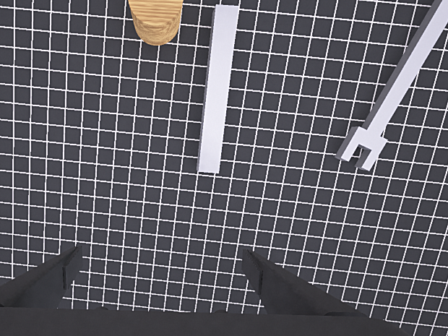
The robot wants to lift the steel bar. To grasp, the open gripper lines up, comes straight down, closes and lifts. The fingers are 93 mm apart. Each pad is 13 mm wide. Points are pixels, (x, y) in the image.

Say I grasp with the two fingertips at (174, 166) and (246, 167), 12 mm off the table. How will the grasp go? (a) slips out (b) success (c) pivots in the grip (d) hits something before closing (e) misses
c
